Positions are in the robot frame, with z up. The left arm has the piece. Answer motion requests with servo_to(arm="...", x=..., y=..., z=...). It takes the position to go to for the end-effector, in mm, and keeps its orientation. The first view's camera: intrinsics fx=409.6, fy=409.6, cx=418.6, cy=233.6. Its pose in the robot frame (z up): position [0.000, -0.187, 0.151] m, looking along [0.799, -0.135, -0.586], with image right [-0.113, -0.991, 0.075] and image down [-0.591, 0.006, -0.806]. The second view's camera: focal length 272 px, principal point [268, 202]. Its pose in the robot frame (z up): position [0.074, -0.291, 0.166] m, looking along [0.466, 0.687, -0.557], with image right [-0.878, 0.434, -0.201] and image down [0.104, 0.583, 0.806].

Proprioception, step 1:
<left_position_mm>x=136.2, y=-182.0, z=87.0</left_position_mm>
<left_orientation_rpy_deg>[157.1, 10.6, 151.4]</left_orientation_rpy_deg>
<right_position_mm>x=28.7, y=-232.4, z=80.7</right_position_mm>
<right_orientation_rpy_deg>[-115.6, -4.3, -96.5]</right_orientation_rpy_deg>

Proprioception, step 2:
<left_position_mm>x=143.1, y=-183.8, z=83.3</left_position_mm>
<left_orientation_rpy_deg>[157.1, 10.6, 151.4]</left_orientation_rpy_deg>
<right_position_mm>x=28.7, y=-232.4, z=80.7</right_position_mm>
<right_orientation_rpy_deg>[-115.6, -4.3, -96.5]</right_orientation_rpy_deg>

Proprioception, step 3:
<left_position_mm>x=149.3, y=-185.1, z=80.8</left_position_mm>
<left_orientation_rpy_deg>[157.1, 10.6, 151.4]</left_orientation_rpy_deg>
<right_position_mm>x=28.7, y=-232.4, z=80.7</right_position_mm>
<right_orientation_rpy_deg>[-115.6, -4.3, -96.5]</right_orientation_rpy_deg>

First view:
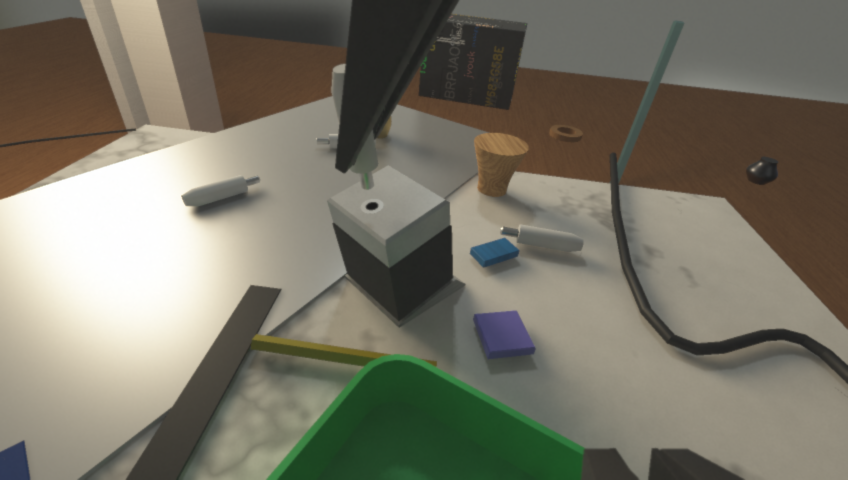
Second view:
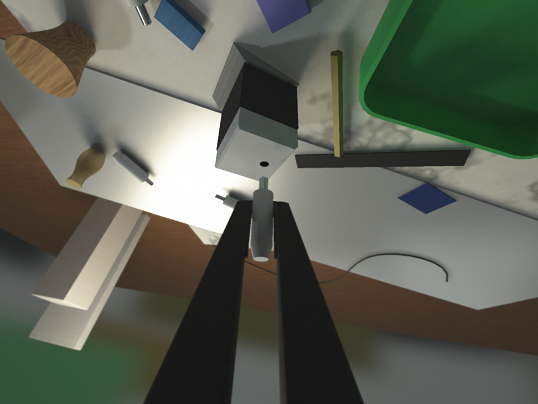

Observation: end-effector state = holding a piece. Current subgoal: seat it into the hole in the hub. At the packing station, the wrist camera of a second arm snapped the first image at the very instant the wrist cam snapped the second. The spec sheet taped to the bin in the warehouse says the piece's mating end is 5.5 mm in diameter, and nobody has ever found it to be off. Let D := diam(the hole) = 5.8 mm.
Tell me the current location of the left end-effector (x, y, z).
x=149.3, y=-185.1, z=80.8

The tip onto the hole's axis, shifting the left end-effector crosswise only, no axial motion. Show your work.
Now at x=149.3, y=-185.1, z=80.8
Move by x=-0.1, y=-0.1, z=0.0
x: 149.3 - 0.1 = 149.2
y: -185.1 - 0.1 = -185.2
z: 80.8 + 0.0 = 80.8
Answer: servo_to(arm="left", x=149.2, y=-185.2, z=80.8)
